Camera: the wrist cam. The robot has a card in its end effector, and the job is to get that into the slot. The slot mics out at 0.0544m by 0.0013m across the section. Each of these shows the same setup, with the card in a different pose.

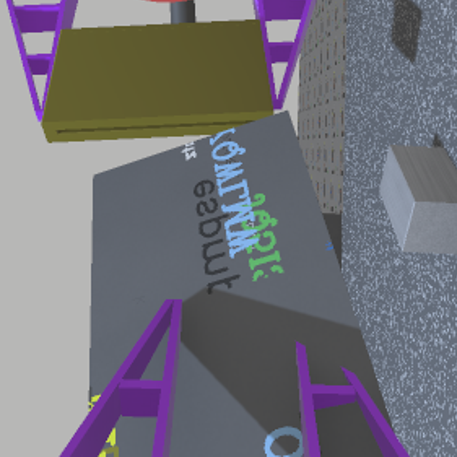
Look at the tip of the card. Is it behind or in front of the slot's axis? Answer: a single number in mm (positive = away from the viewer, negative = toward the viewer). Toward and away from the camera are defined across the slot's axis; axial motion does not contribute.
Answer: -1.7

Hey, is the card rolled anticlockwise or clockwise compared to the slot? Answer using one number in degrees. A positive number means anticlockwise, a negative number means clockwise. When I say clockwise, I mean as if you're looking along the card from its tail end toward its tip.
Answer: 17

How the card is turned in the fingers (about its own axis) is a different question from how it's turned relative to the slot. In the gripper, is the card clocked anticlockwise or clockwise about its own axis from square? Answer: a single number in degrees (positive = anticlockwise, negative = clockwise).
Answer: 17

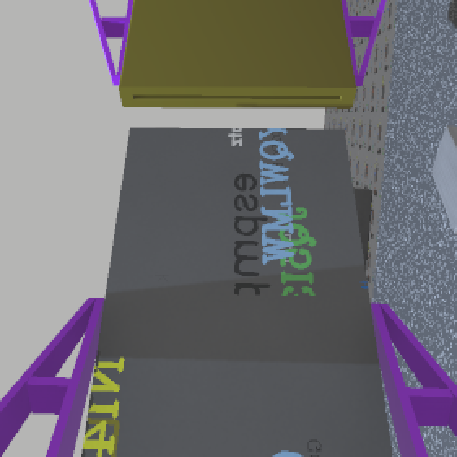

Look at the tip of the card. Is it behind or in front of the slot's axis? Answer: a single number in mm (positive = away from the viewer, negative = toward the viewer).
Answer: 0.0

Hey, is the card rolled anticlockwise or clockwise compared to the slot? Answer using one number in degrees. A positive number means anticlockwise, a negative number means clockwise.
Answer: 0

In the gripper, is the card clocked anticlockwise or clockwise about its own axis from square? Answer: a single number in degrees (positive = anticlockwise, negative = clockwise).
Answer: 0

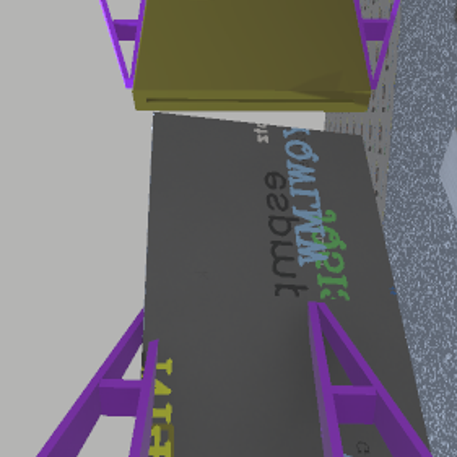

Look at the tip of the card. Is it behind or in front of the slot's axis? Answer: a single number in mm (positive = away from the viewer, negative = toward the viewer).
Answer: -2.2

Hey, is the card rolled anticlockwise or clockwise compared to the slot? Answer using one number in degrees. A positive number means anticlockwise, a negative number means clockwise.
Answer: -15

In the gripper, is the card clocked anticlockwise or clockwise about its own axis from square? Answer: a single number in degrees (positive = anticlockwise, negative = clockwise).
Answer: -15

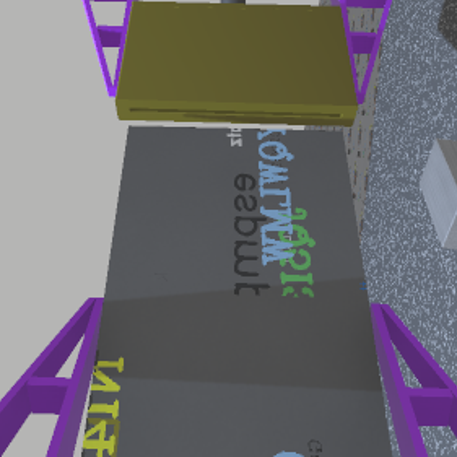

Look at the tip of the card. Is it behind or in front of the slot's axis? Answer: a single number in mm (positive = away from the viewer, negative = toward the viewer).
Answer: 0.0

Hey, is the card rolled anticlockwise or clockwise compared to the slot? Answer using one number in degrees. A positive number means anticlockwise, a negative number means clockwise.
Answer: 0

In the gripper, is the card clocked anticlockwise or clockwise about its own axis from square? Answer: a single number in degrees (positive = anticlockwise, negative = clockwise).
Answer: -2

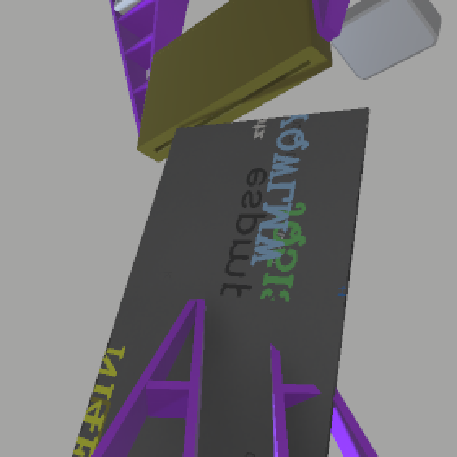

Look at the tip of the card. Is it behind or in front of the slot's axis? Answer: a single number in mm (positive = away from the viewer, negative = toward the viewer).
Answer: -5.5

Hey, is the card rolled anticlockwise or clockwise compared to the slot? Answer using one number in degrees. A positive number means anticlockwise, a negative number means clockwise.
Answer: -12

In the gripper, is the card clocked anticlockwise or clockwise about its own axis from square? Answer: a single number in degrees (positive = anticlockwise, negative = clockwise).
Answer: 32

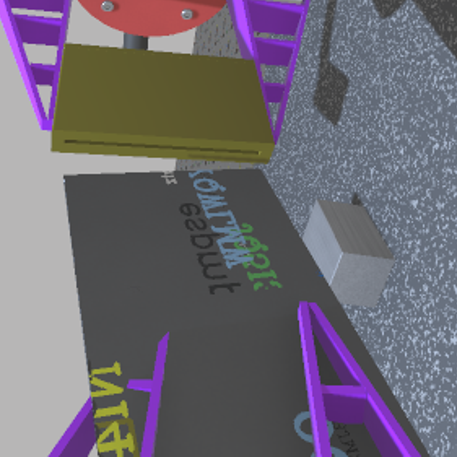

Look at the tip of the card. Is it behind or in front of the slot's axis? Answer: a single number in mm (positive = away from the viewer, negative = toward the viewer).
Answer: 0.0

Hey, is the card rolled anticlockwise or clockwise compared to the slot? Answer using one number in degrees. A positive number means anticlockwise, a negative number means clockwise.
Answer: -1

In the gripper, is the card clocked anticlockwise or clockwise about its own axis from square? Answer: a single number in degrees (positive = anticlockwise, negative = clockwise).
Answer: -11

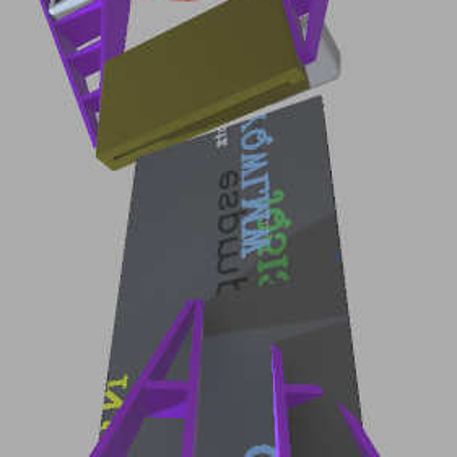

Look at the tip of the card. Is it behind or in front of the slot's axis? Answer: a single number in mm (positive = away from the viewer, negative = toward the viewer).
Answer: -4.1

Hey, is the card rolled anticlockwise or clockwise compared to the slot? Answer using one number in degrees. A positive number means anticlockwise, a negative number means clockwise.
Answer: 2

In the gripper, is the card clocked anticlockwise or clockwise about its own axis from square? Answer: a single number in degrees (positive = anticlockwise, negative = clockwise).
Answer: 30

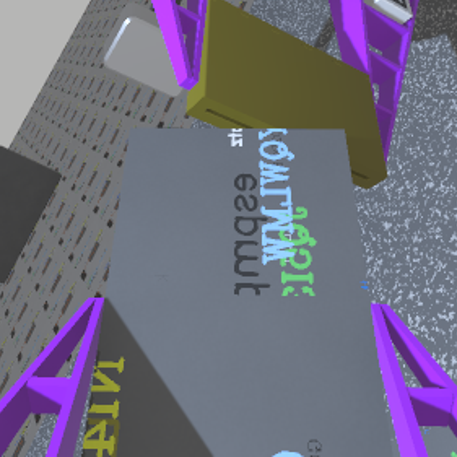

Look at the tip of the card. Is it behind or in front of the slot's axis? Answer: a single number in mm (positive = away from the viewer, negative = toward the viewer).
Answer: -10.7

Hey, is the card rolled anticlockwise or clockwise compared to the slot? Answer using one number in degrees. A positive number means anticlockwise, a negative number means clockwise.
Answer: 35

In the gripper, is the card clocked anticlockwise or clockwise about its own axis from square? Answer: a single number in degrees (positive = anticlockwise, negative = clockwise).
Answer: 0
